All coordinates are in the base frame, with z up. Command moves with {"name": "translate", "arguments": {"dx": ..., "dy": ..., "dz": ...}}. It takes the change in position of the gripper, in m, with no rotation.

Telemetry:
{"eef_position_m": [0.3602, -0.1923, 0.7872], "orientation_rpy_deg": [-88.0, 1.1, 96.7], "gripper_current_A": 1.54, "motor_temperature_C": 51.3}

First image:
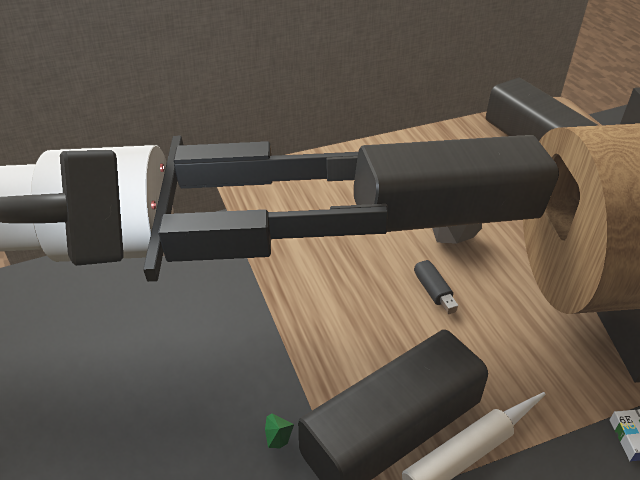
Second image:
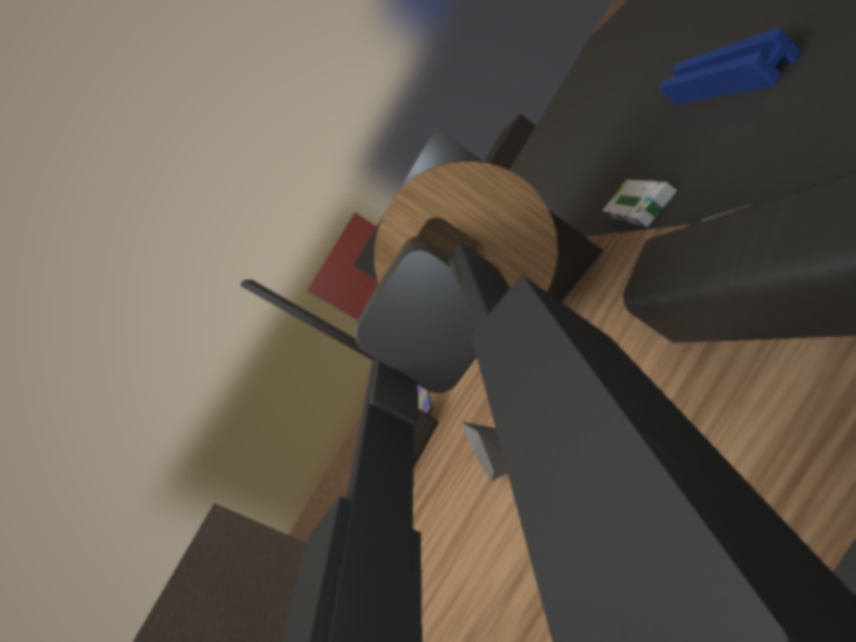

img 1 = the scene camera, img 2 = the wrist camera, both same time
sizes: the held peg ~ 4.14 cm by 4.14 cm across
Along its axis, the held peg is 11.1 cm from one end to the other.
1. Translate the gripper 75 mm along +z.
{"name": "translate", "arguments": {"dx": 0.0000, "dy": 0.0000, "dz": 0.0750}}
